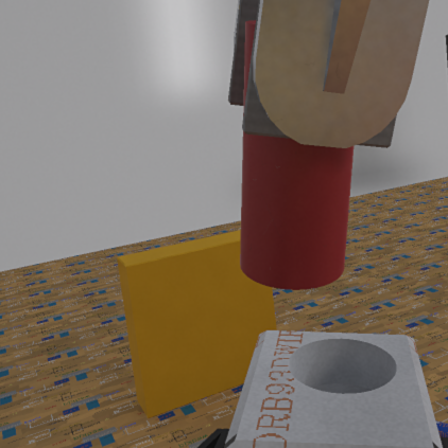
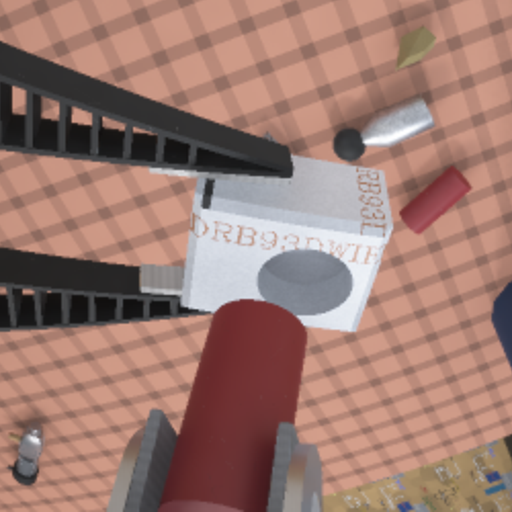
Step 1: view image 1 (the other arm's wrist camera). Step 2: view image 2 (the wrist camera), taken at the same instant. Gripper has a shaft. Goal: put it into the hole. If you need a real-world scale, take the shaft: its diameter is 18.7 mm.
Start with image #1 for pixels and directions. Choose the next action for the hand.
Swing the shaft's back end 2° left and 8° away from the camera, pivoting on its tip. Move the shaft 10 mm right and 11 mm away from the camera. Then slide it straight in.
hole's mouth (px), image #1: [342, 363]
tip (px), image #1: [292, 263]
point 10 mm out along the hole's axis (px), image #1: [343, 317]
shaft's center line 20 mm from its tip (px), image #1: [297, 157]
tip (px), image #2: [259, 331]
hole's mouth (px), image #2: [305, 283]
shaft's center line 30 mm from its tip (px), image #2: [230, 464]
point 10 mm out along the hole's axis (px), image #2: [305, 315]
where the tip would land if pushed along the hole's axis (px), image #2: [263, 246]
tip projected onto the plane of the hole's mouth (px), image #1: [291, 391]
